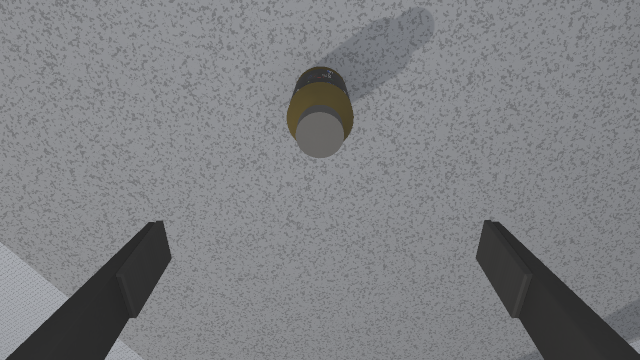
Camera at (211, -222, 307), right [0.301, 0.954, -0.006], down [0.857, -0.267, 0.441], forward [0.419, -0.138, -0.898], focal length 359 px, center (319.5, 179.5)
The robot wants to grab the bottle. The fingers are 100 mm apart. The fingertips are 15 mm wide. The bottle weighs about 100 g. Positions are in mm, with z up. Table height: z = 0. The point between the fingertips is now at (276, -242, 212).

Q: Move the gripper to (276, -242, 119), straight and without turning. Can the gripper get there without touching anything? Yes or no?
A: Yes

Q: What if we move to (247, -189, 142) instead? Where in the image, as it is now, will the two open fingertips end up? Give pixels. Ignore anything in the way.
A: (303, 65) and (529, 64)

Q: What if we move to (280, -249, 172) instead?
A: (192, 195) and (425, 194)

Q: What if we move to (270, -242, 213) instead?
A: (154, 225) and (476, 224)

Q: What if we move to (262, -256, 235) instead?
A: (54, 261) and (450, 261)
